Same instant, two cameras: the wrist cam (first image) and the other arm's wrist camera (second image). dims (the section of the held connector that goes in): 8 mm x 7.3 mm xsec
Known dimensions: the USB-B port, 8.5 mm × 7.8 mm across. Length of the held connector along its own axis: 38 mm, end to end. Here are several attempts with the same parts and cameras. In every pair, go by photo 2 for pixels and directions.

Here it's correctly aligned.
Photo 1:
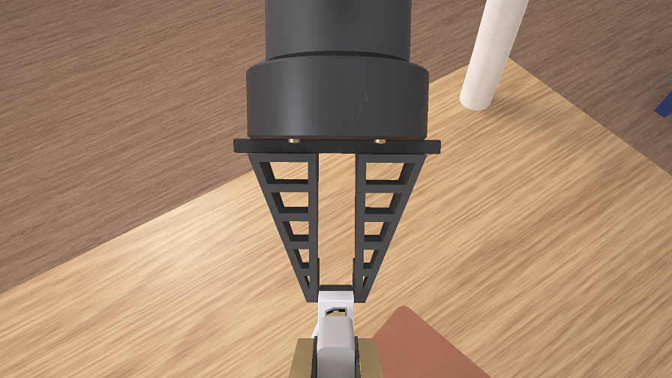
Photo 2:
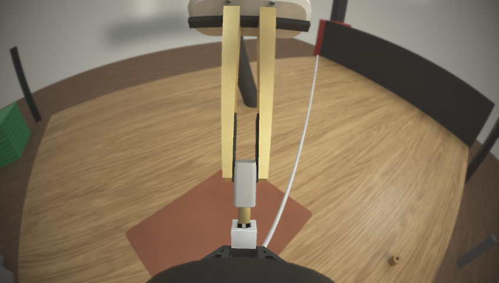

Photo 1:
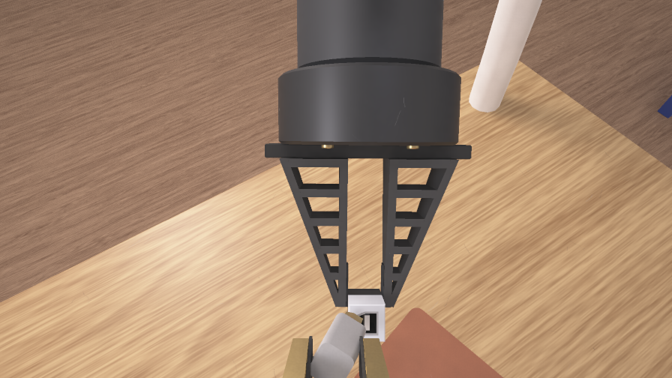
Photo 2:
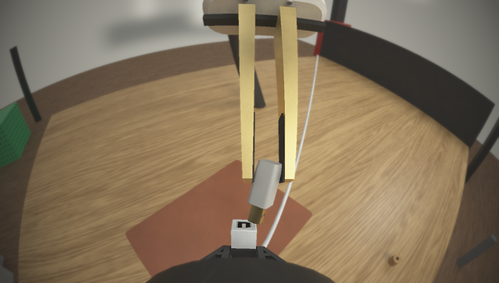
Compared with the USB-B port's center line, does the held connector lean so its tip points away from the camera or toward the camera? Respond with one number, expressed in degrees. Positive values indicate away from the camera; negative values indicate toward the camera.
0
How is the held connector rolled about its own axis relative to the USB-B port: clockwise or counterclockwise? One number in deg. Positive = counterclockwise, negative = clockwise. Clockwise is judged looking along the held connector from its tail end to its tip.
-29
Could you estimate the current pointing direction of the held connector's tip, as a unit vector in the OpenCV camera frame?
[-0.23, 0.97, 0.05]
